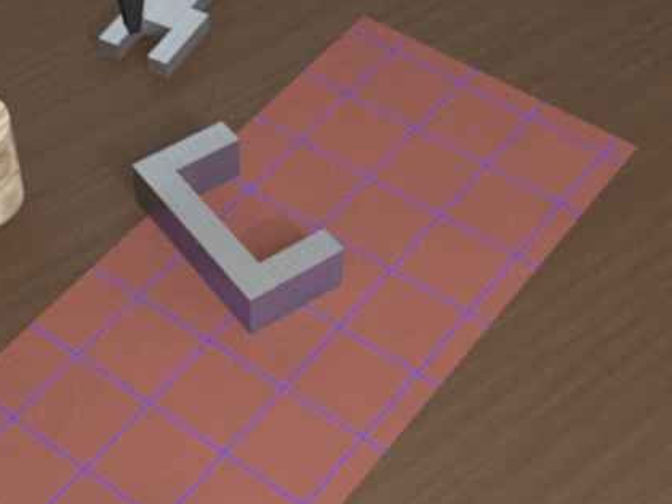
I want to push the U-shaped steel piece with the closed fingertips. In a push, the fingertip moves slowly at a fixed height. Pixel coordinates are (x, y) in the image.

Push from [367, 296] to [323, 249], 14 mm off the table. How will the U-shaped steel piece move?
It slides, and turns counterclockwise by about 10° (seen from above).
